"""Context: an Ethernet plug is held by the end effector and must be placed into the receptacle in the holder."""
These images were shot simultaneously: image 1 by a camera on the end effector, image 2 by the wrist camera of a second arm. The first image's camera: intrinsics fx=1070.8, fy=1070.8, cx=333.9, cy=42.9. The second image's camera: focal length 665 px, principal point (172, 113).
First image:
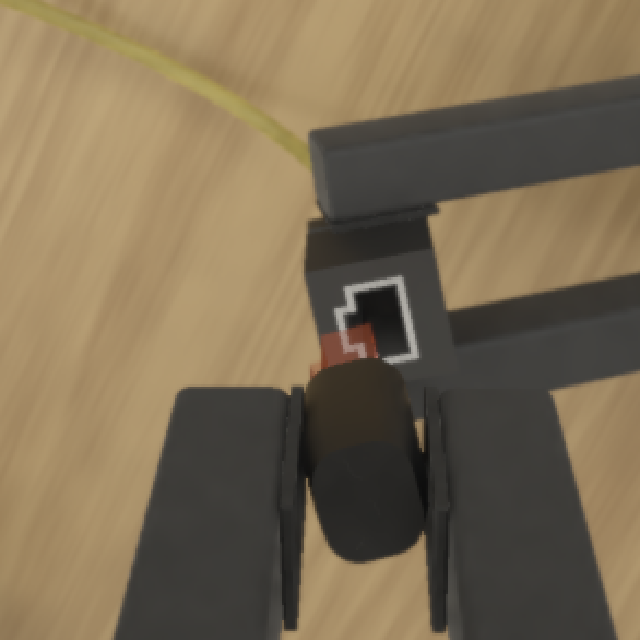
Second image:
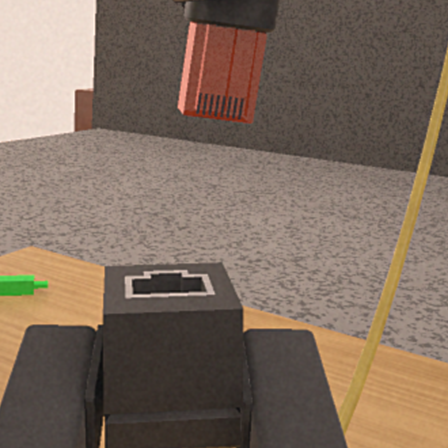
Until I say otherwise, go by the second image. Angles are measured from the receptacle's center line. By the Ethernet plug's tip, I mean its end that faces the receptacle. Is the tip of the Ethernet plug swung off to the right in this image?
No.
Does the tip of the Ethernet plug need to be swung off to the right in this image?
Yes.
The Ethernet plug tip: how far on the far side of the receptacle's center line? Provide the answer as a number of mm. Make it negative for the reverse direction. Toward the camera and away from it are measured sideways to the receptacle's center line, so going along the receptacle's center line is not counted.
+3.8
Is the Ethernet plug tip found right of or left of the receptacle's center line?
Right
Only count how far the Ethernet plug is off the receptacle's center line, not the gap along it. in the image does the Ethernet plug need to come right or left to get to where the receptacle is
left
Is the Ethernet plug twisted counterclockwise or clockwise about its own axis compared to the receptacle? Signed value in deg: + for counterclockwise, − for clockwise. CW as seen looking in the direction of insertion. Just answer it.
+2
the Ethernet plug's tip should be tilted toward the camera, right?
yes
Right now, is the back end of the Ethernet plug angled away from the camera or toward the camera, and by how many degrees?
Toward the camera, 2 degrees
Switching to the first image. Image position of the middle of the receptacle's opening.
(381, 322)
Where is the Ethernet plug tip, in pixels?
(356, 371)
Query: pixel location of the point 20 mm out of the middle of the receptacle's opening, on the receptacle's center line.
(387, 389)
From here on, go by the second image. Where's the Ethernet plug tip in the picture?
(214, 116)
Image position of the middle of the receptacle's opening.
(168, 285)
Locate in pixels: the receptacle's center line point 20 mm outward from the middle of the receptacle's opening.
(168, 167)
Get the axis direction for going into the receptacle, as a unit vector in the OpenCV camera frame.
[0.00, 0.99, 0.12]
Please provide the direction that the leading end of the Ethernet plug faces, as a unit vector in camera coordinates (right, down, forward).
[-0.14, 0.98, 0.16]
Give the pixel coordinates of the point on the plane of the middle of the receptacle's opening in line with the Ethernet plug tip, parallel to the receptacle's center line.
(213, 277)
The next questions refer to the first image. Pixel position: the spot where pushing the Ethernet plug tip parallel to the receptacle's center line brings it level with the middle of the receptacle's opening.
(353, 279)
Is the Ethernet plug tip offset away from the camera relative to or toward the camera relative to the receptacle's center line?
Toward
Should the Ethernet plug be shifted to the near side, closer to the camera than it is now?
No
